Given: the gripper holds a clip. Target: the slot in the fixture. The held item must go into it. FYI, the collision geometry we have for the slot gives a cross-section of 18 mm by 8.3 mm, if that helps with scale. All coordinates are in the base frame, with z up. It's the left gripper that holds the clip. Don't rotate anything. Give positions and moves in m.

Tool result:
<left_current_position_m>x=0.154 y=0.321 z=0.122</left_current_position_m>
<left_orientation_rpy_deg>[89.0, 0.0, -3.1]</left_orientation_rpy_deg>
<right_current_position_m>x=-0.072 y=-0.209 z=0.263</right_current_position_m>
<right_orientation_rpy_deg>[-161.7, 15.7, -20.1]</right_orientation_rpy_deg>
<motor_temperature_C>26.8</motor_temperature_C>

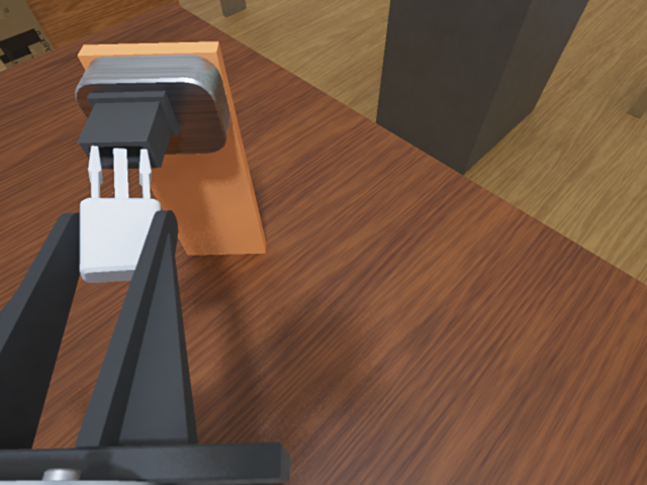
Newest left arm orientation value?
[89.0, 0.0, -3.1]

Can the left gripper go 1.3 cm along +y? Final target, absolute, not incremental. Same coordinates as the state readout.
x=0.154 y=0.334 z=0.122
